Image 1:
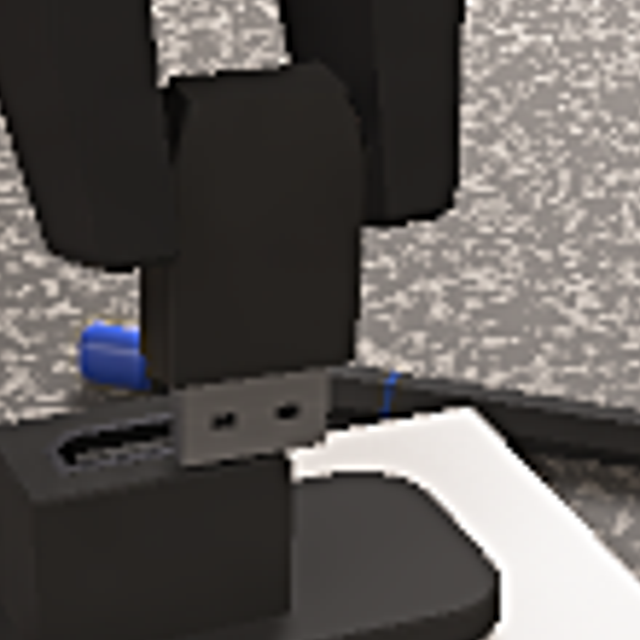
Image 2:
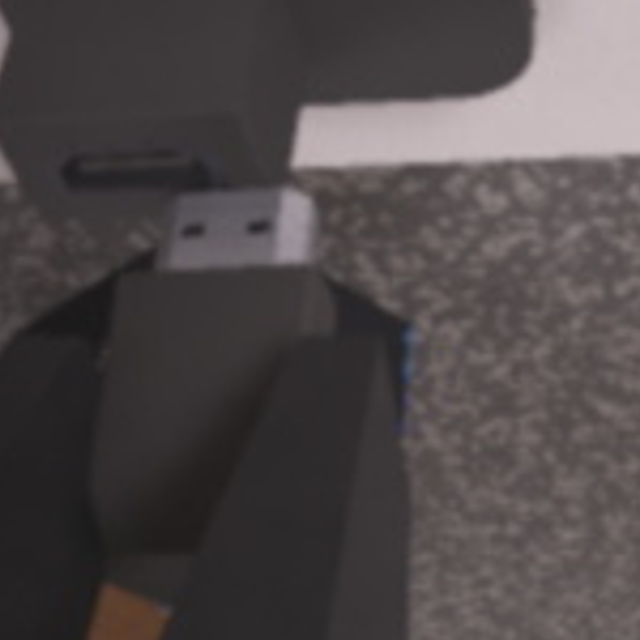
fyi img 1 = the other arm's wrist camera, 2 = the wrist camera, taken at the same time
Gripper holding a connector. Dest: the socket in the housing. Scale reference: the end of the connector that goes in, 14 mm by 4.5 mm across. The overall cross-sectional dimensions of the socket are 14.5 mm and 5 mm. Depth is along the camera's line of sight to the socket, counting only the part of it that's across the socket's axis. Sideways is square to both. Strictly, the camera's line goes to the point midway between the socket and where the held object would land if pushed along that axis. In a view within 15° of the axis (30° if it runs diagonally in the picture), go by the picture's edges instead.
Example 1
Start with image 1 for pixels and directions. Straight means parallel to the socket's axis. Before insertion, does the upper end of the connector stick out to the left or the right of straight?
right

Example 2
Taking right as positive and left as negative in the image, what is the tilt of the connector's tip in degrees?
-2°

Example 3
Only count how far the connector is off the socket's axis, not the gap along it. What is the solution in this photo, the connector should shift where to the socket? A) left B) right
A

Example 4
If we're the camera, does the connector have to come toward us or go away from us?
away from us

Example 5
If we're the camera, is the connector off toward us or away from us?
toward us

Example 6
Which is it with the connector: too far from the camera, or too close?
Too close to the camera, 2 mm.
